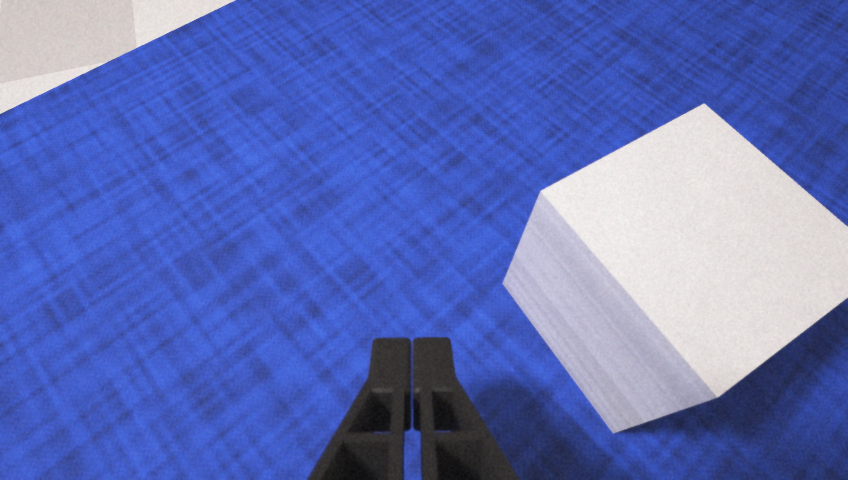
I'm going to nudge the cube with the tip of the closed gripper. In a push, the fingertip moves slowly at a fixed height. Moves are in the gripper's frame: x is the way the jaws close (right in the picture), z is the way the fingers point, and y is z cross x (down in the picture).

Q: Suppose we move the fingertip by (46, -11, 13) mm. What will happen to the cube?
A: It slides along with almost no turn.

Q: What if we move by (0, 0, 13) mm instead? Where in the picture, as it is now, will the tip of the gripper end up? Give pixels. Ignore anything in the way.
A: (411, 323)

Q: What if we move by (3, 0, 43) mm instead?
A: (420, 267)

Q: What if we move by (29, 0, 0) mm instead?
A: (556, 354)

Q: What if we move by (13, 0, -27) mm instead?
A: (497, 460)
